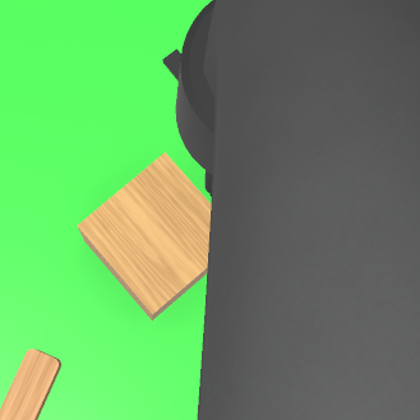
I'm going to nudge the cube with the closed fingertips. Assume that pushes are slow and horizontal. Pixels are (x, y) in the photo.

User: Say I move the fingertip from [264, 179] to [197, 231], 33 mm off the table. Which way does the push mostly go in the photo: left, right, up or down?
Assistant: left

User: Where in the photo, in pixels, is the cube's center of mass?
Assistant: [158, 240]

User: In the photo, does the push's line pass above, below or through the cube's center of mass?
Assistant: Below it

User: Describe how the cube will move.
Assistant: It slides, and turns clockwise by about 10° (seen from above).
